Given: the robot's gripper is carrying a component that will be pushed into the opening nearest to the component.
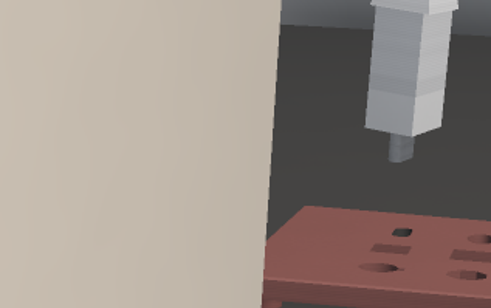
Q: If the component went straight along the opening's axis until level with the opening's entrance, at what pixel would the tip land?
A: (395, 236)

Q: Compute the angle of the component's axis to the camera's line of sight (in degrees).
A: 77

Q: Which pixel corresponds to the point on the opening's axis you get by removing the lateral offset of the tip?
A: (407, 155)

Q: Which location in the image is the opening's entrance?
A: (402, 232)

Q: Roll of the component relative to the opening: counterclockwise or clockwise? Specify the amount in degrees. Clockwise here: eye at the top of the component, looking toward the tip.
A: 19° clockwise

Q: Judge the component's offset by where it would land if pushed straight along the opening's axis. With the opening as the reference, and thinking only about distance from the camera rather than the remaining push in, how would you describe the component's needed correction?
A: Further from the camera

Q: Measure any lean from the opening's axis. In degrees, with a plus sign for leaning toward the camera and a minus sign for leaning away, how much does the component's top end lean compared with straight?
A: +4°

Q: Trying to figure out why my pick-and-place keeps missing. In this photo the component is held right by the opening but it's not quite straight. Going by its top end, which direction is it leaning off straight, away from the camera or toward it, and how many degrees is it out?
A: Toward the camera, 4°

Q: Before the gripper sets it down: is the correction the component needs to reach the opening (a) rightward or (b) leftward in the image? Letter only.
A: a

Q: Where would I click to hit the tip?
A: (400, 158)

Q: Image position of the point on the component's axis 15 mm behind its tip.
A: (408, 79)

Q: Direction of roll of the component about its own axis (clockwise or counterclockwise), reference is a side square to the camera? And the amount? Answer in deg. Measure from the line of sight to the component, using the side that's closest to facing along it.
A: 25° clockwise

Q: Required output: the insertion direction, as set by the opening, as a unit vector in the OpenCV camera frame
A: [-0.08, 0.99, 0.13]

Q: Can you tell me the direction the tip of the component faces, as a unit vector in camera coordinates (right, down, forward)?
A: [-0.11, 0.97, 0.20]

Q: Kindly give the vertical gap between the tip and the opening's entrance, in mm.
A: 15
